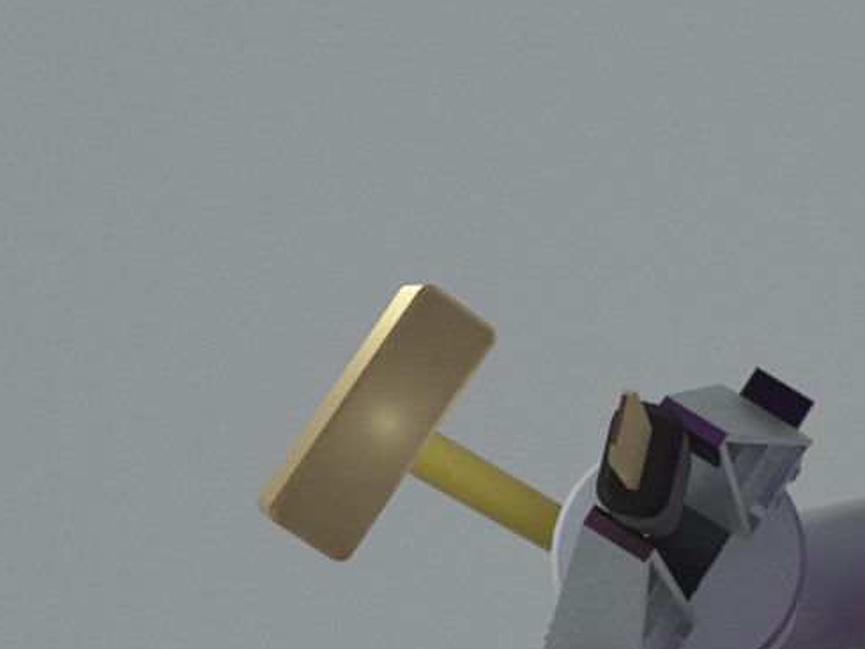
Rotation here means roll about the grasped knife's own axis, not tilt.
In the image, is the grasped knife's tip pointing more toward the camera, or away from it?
toward
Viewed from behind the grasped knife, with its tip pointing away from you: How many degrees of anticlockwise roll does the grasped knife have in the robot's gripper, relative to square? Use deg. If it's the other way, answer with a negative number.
-19
